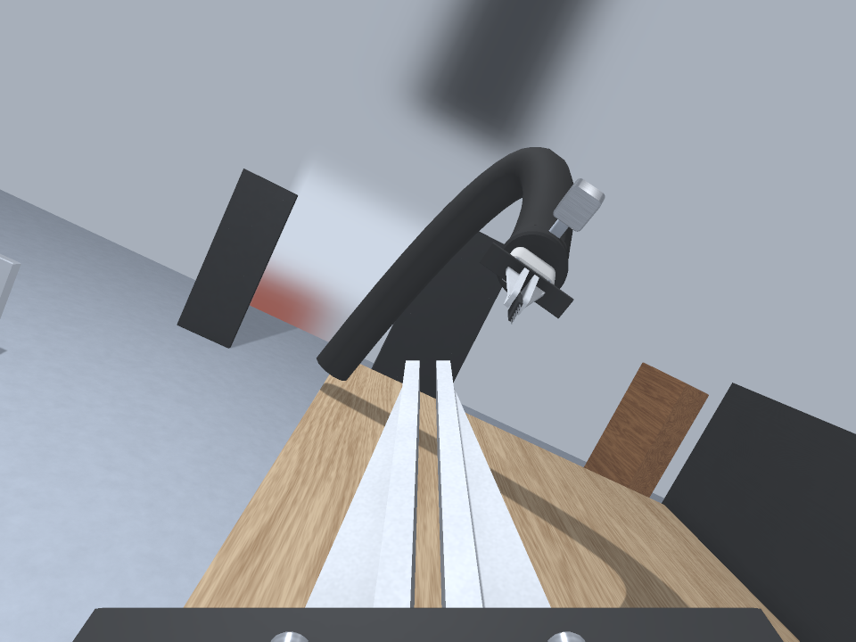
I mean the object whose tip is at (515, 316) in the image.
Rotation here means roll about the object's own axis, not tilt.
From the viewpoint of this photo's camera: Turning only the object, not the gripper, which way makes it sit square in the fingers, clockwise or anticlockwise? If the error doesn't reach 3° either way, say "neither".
Clockwise
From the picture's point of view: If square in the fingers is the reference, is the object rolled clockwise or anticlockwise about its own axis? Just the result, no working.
Anticlockwise
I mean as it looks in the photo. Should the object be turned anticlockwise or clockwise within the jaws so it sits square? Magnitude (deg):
Clockwise, 8°
